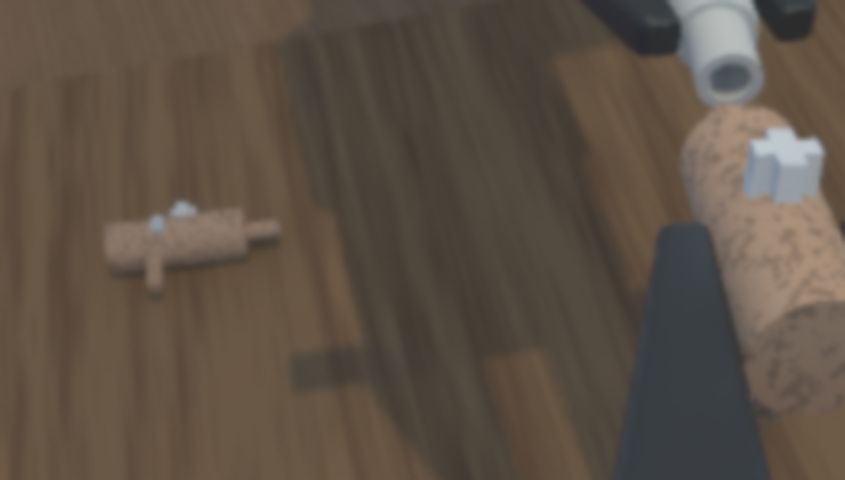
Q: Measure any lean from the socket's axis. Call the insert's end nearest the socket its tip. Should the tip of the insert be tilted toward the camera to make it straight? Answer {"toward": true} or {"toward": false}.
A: {"toward": true}
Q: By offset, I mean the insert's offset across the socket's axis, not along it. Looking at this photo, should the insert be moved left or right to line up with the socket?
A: It should be moved right.
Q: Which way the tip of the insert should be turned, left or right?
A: It should be turned to the right.
